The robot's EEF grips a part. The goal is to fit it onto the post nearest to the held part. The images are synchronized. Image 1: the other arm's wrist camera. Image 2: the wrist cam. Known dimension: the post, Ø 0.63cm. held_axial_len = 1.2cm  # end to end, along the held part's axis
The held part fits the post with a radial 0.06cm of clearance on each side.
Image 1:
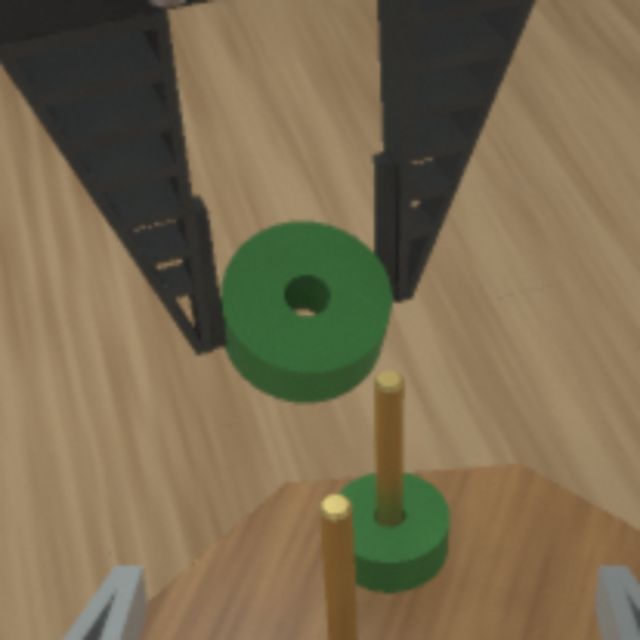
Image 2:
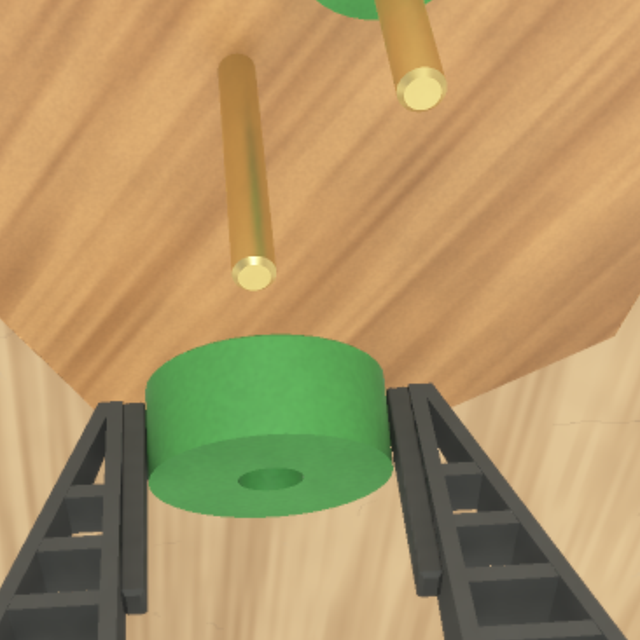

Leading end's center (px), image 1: (302, 330)
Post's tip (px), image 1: (335, 504)
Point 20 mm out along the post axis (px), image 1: (330, 428)
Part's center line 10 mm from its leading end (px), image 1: (306, 300)
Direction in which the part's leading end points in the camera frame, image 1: [-0.11, 0.30, 0.95]
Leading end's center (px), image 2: (264, 385)
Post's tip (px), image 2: (254, 277)
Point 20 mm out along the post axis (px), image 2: (263, 377)
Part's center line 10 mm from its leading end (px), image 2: (270, 466)
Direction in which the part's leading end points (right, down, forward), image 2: [-0.06, -0.94, 0.33]
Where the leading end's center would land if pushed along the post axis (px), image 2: (249, 211)
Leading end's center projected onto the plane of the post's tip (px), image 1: (313, 463)
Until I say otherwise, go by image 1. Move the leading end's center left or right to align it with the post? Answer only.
Right
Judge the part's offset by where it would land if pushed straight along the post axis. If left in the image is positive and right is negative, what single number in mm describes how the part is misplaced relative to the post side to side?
+3.6 mm
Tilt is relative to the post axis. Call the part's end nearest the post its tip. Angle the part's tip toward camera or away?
toward
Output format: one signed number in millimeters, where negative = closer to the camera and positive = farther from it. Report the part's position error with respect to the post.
10.8
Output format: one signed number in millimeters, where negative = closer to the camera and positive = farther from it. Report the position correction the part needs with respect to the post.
-10.8
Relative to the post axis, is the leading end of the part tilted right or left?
Left
